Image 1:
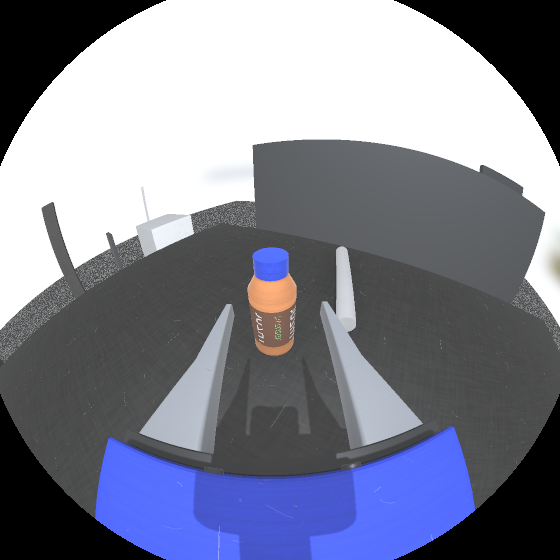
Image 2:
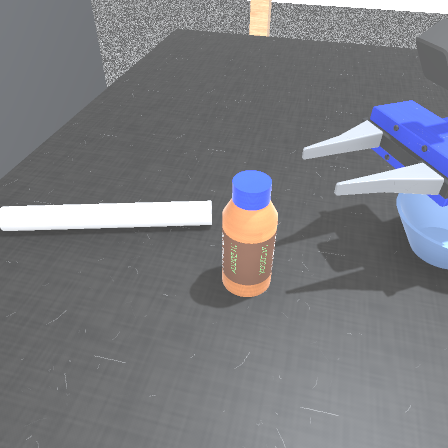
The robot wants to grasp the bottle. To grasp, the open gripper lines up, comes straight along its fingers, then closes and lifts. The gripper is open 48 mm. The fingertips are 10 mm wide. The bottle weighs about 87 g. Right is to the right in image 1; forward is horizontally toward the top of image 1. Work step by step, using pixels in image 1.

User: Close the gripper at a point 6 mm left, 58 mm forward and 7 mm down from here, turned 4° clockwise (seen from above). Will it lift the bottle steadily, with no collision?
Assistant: Open fingertips: (242, 267) and (300, 267)
Their height above the table: 90 mm
Way in: clear.
The fingers overlap it by 16 mm from their tips.
Width at the pads: 27 mm
Once gripped, the pads press on it head-on.
Weight: about 87 g
Center of mass: (273, 310)
The pads can hold that.
Answer: Yes
